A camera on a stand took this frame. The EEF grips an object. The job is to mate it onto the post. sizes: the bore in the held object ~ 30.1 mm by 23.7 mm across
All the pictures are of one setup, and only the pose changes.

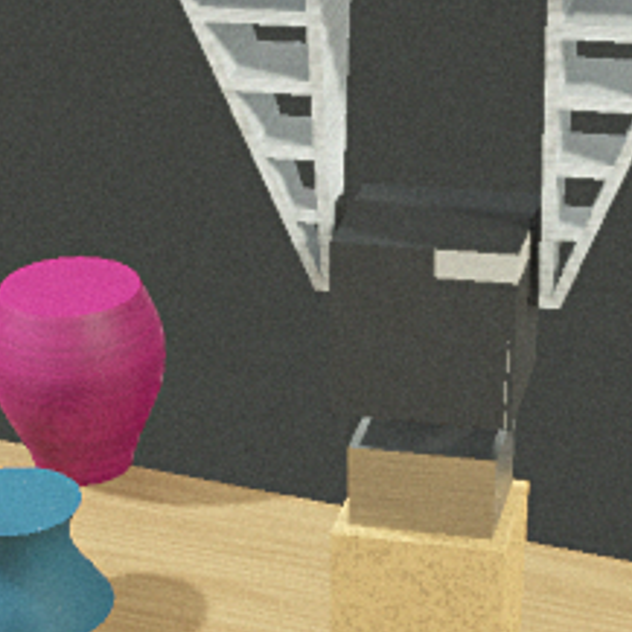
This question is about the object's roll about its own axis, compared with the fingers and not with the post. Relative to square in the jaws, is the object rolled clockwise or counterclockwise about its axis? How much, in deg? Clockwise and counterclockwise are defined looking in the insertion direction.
0.0°
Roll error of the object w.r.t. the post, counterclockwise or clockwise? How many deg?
0.0°
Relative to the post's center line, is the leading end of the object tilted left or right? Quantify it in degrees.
0.0°
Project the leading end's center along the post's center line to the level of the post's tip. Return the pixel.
(433, 427)
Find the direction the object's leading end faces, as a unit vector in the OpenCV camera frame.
[0.05, 0.78, 0.63]

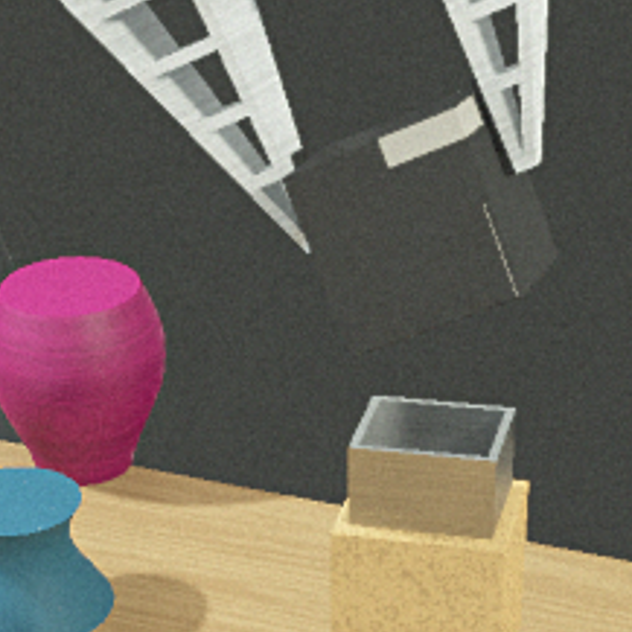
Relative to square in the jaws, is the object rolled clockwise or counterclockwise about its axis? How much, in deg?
0.0°
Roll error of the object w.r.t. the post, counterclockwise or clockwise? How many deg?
2.3° clockwise
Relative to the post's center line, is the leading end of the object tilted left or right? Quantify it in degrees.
22.3° right
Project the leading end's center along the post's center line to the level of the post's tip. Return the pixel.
(451, 439)
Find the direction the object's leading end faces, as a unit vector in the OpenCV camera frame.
[0.39, 0.86, 0.33]
